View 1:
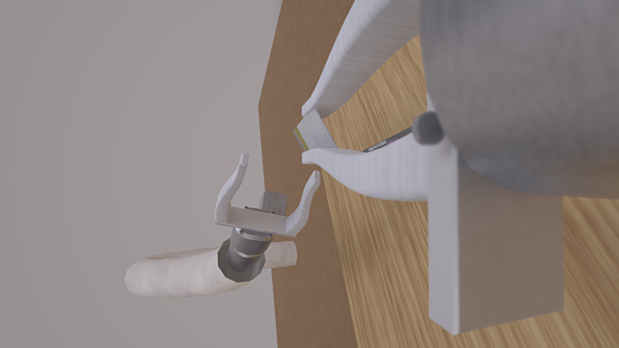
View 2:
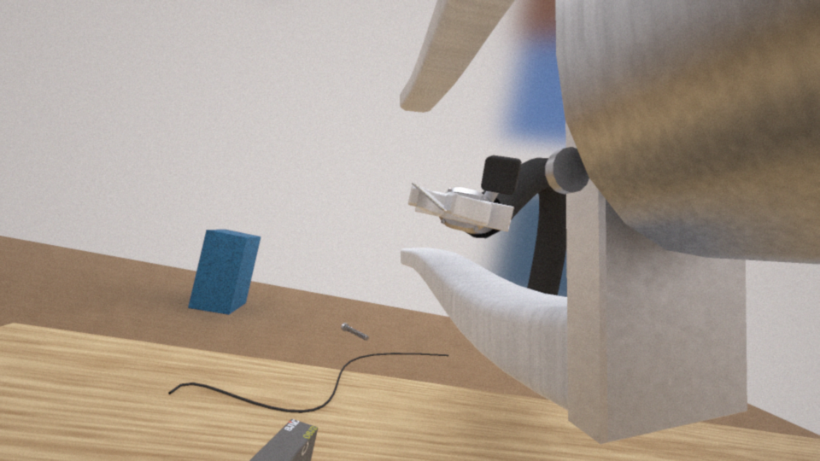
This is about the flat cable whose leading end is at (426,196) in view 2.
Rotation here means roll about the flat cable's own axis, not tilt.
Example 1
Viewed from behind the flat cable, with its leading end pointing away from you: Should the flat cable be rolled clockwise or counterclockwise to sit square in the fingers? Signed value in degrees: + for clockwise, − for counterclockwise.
29

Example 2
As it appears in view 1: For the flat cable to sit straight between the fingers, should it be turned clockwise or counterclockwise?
clockwise
